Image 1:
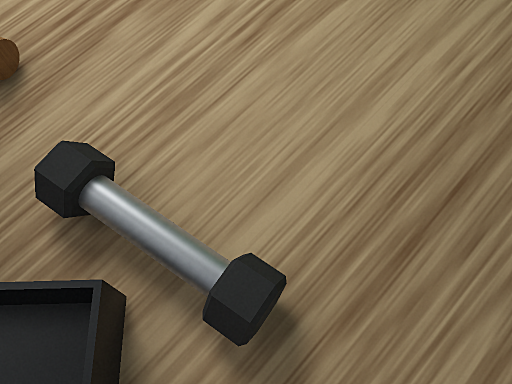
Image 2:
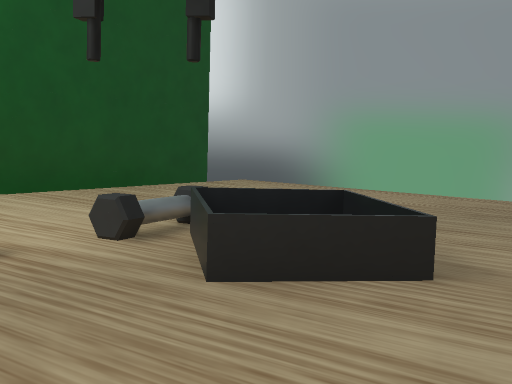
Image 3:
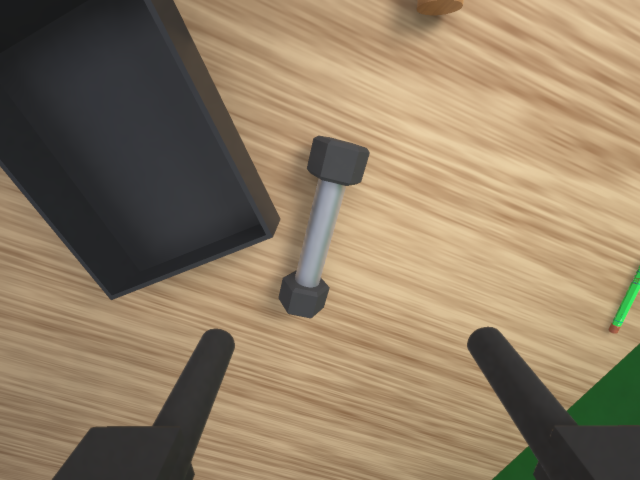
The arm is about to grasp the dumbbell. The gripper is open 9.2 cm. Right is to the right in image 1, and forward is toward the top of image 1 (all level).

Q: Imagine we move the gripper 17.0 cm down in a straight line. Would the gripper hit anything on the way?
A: Yes.
